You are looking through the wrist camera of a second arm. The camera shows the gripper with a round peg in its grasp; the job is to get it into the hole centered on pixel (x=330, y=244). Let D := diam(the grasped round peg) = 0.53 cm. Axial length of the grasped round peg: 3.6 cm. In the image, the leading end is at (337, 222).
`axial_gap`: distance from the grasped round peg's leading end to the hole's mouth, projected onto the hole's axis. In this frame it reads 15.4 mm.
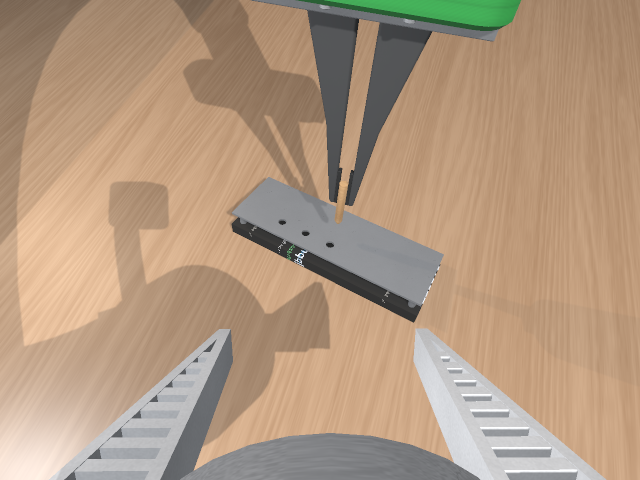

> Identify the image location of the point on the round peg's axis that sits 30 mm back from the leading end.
(342, 190)

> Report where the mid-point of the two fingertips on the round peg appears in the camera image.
(341, 202)

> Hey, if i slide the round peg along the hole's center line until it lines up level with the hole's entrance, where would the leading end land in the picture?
(335, 237)

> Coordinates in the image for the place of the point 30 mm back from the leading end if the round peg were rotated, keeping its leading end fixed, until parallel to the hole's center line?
(342, 190)

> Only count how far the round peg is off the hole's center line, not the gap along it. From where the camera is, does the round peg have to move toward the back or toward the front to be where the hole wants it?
front

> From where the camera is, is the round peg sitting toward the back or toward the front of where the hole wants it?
back

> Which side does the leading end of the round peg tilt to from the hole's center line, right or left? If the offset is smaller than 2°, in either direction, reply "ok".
ok
